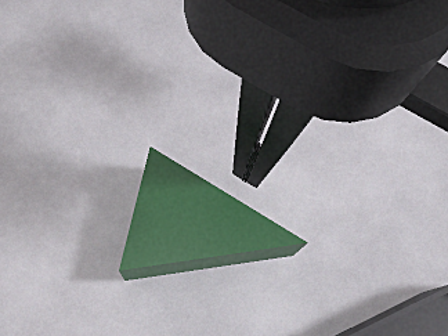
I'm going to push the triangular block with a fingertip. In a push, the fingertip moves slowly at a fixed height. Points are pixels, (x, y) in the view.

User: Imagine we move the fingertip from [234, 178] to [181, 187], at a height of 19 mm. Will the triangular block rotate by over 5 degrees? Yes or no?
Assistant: Yes
